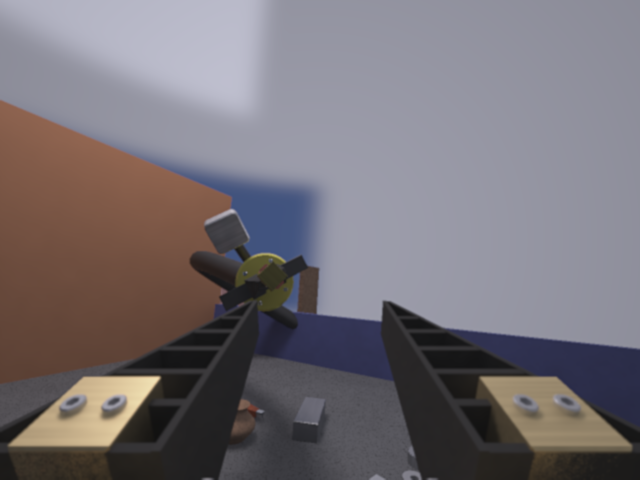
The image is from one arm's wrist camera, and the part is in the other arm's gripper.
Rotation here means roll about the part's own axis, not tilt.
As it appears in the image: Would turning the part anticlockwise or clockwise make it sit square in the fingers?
Clockwise
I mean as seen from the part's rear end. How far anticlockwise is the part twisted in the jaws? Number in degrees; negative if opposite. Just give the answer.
-16
